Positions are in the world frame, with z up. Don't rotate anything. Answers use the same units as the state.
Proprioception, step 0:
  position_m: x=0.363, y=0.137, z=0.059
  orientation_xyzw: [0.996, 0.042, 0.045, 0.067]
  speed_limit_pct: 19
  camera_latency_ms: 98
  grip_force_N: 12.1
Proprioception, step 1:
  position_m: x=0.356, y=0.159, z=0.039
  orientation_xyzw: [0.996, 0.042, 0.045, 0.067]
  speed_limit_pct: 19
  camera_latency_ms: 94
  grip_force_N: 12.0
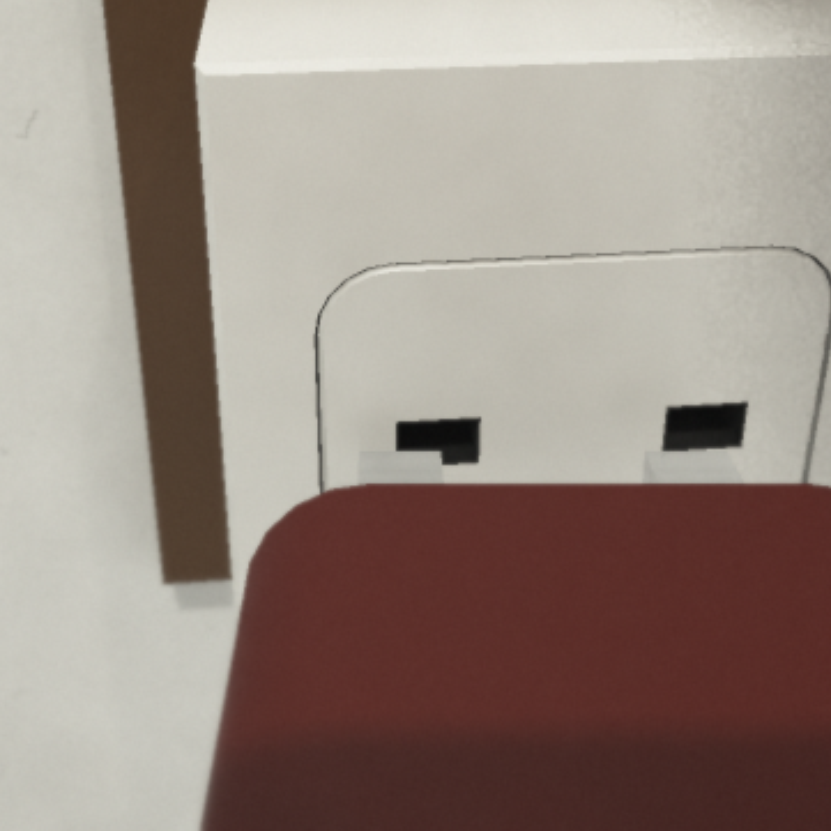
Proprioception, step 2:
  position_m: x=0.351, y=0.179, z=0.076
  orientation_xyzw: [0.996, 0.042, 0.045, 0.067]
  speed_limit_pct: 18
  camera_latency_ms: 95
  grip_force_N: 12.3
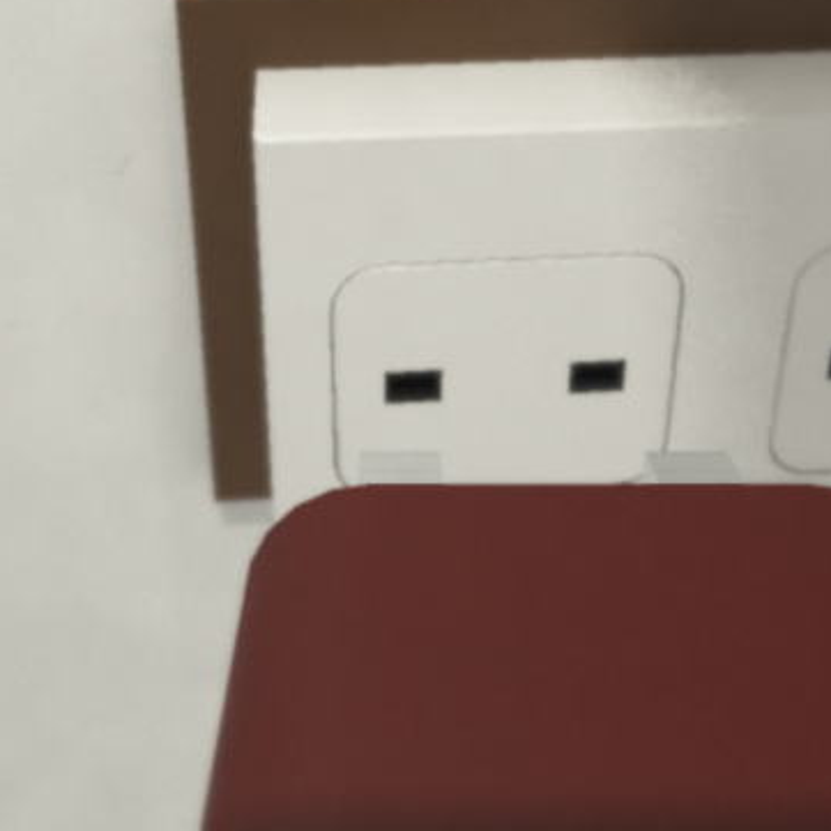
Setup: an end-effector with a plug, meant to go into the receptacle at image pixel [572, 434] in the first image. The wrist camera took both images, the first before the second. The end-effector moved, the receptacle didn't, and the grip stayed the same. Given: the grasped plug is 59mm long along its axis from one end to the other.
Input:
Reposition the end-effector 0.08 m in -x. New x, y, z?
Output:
x=0.271, y=0.179, z=0.076
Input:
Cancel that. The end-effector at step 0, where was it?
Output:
x=0.363, y=0.137, z=0.059
